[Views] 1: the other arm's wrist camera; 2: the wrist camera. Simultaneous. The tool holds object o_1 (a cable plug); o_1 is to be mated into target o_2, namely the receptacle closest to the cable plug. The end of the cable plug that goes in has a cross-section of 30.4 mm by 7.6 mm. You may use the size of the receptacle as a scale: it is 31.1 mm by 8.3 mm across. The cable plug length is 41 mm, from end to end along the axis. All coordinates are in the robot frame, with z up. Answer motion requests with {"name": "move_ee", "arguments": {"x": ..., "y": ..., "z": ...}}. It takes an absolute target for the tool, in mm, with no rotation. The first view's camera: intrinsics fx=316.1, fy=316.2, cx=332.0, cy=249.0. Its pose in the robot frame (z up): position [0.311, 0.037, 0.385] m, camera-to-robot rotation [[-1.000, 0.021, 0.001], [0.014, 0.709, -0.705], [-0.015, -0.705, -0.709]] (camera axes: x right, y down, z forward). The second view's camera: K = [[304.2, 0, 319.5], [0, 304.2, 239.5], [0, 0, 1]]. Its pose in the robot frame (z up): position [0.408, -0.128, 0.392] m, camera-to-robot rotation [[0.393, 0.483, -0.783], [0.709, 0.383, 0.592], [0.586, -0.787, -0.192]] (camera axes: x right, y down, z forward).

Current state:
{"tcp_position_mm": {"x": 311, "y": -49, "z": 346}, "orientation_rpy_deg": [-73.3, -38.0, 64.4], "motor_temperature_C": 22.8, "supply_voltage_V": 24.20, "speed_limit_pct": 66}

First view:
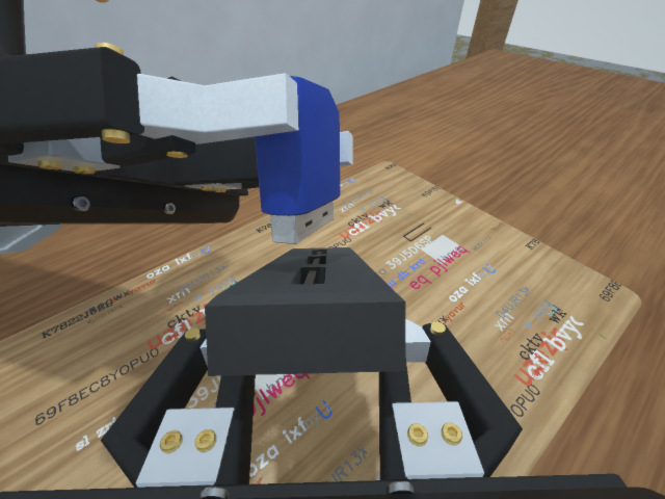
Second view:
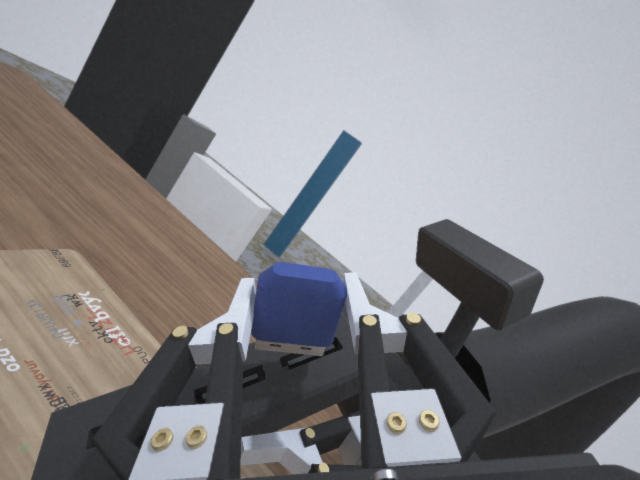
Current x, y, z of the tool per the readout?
{"x": 311, "y": -49, "z": 346}
